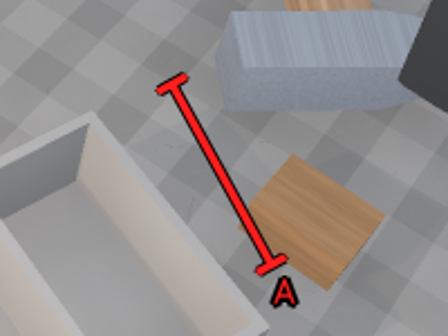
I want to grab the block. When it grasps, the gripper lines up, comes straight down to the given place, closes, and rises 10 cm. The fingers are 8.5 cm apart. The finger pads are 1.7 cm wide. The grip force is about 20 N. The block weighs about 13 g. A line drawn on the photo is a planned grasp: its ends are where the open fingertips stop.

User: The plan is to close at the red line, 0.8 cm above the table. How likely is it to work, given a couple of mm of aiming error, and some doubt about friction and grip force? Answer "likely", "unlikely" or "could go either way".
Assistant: unlikely
